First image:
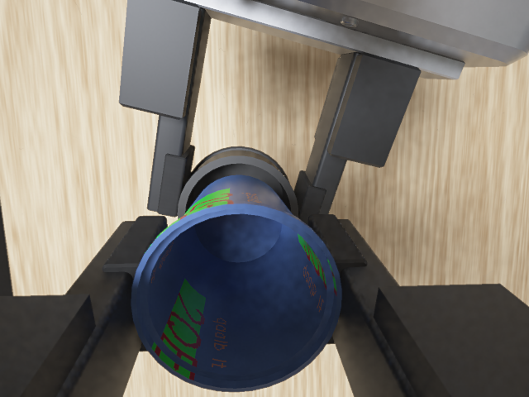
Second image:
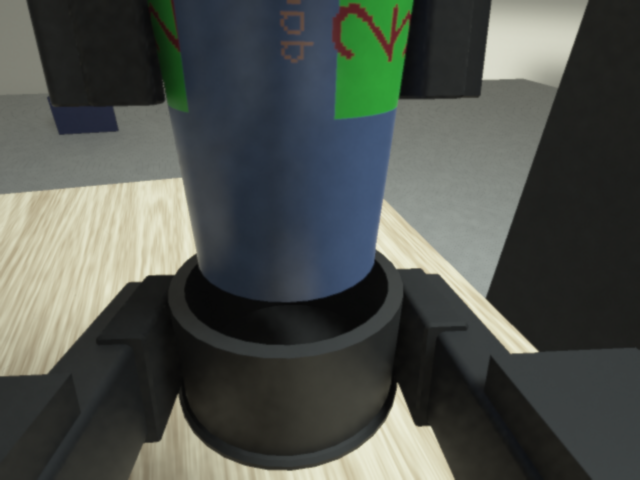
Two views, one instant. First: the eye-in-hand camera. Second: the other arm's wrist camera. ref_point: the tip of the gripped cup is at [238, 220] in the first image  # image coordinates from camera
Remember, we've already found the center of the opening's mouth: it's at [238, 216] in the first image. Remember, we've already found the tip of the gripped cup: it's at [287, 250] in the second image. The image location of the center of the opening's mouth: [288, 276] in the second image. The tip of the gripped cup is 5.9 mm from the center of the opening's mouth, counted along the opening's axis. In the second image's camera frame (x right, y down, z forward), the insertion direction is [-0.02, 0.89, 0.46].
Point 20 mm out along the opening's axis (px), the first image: [238, 234]
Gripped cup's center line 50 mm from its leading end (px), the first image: [239, 293]
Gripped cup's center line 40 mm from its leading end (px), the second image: [283, 10]
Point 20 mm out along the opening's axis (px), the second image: [286, 180]
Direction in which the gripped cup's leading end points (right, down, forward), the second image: [-0.02, 0.89, 0.46]
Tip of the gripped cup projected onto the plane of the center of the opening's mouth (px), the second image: [288, 276]
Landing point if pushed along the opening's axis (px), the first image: [238, 216]
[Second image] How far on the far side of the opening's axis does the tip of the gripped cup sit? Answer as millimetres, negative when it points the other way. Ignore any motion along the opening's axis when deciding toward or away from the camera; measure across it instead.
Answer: 0
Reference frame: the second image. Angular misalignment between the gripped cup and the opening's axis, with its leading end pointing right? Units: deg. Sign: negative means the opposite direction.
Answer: 0
